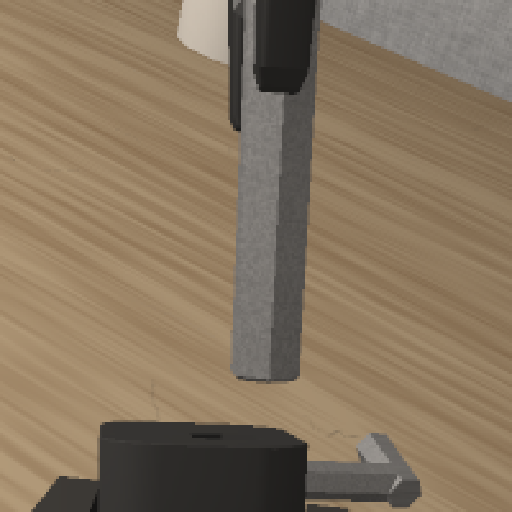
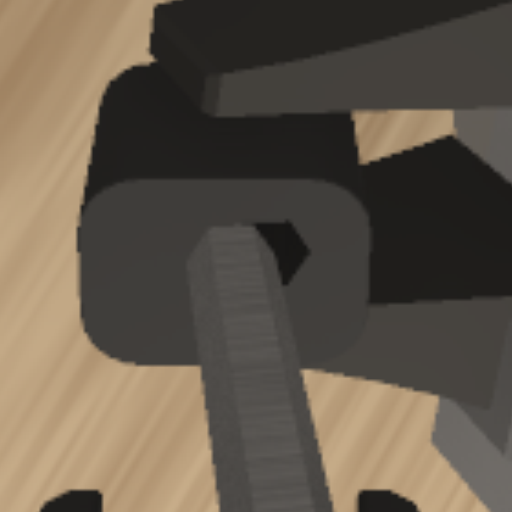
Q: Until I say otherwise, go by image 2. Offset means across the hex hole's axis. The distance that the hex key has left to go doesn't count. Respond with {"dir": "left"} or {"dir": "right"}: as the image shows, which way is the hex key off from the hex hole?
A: {"dir": "left"}

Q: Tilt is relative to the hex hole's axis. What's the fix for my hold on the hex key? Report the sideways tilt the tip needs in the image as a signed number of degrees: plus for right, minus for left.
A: 7°

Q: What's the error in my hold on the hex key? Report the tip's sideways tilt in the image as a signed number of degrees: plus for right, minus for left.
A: -7°

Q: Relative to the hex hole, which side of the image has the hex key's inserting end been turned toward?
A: Left

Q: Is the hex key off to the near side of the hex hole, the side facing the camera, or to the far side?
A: near

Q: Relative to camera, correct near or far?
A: Far
